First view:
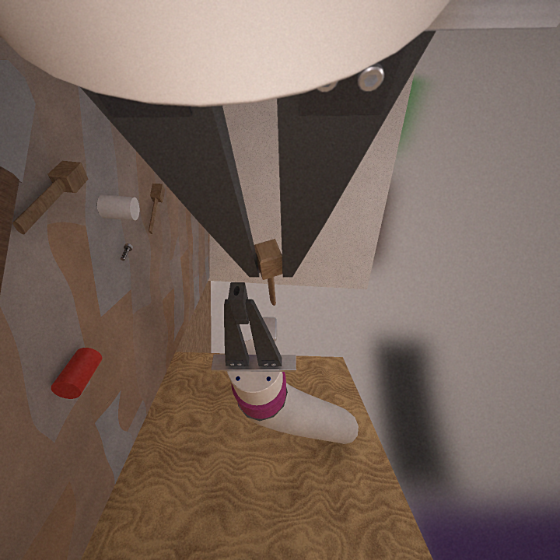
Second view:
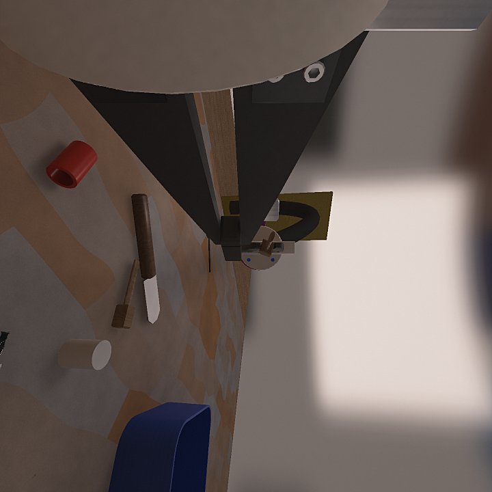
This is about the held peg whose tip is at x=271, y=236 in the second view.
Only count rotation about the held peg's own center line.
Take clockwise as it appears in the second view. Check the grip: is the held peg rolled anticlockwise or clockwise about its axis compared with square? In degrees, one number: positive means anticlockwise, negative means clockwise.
-19.9
